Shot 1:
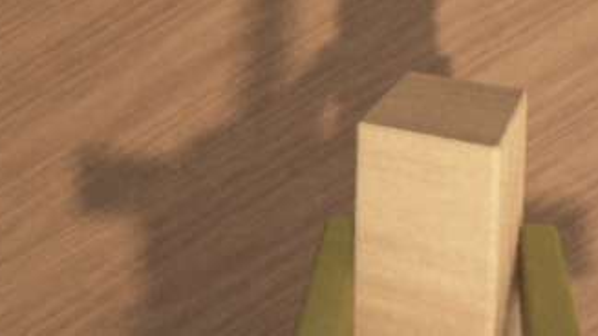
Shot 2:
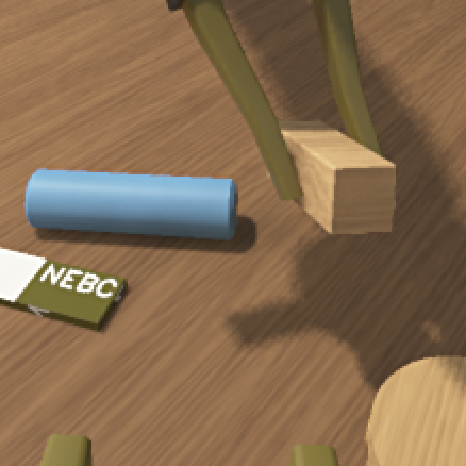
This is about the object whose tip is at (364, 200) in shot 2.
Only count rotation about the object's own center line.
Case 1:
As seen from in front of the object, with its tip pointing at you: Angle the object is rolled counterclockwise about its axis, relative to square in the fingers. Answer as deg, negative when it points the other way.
-17
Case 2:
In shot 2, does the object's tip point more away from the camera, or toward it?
Toward
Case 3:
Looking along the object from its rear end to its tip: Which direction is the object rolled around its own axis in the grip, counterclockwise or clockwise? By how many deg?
Counterclockwise, 17°
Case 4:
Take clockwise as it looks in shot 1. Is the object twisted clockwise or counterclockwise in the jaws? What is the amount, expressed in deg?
Clockwise, 17°
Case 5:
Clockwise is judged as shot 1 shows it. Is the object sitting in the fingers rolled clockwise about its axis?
Yes
